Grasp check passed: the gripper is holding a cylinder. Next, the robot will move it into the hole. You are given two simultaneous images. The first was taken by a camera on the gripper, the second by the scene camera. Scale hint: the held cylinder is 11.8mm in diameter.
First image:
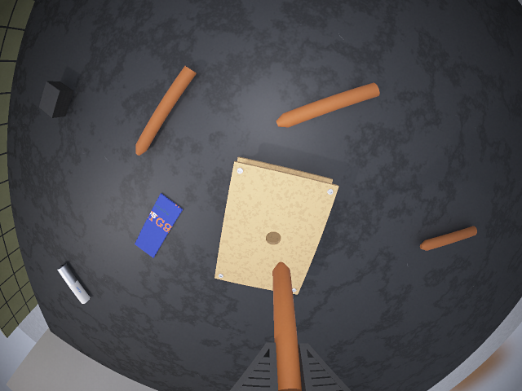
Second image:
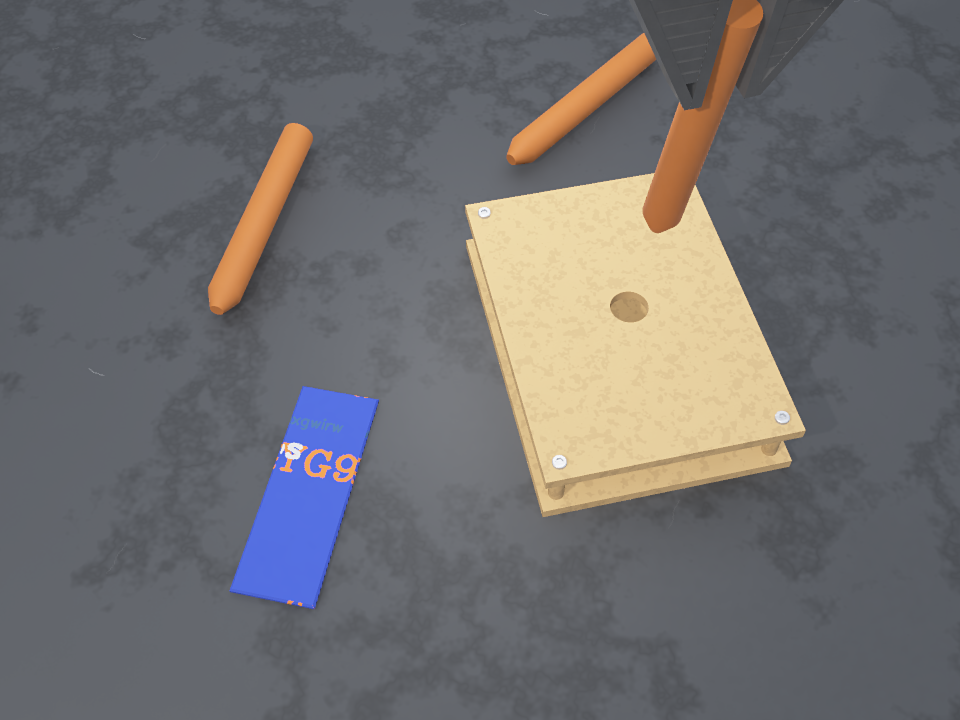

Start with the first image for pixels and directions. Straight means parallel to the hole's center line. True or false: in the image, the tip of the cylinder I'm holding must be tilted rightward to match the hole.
True
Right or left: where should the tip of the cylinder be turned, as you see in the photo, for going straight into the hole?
right
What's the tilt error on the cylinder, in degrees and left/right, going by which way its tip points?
2° left
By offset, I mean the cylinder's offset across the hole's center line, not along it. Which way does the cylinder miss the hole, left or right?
right
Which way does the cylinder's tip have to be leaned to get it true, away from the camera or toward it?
Away
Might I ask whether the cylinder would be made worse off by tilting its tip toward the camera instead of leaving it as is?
Yes
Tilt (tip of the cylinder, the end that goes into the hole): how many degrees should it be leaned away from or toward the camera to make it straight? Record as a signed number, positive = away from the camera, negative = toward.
7°
